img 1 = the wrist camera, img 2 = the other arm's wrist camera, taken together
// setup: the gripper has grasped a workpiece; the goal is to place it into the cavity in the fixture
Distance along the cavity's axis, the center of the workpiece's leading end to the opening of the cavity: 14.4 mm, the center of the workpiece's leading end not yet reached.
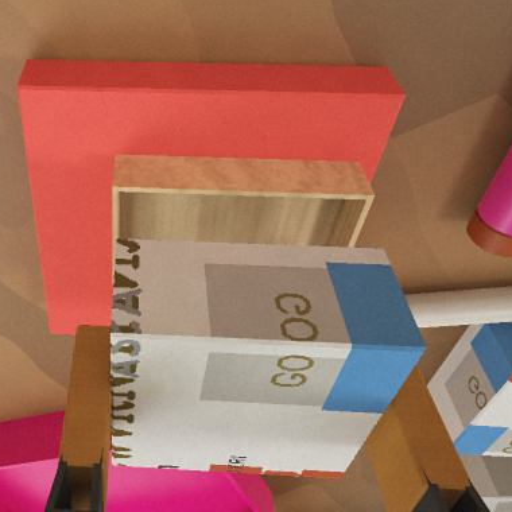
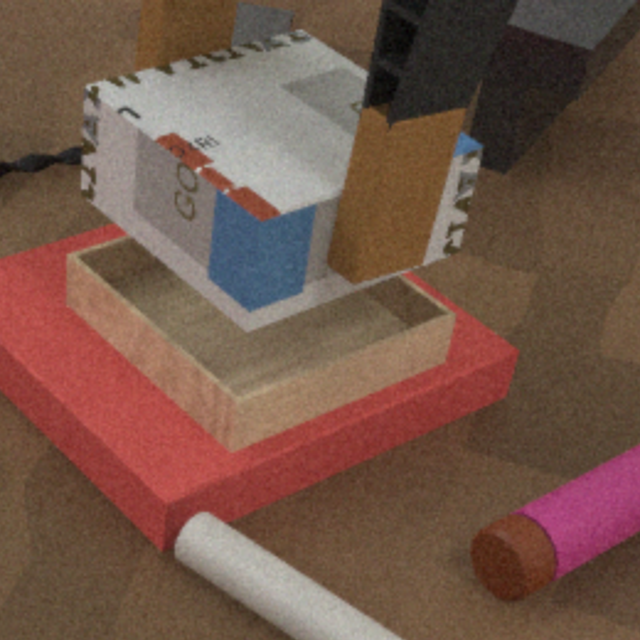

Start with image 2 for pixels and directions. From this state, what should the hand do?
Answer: It's lined up and straight, so guide it straight in.
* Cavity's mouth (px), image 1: (224, 275)
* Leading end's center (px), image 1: (230, 320)
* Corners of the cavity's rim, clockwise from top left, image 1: (118, 191), (366, 199), (309, 342), (117, 333)
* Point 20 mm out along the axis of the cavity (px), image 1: (233, 339)
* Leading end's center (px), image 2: (268, 226)
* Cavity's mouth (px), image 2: (261, 284)
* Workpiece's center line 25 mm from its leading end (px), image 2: (283, 115)
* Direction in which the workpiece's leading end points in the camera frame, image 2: [-0.09, 0.70, 0.71]
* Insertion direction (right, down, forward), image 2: [-0.09, 0.70, 0.71]
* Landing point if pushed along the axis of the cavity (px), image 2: (261, 284)
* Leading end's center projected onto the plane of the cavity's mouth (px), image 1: (224, 275)
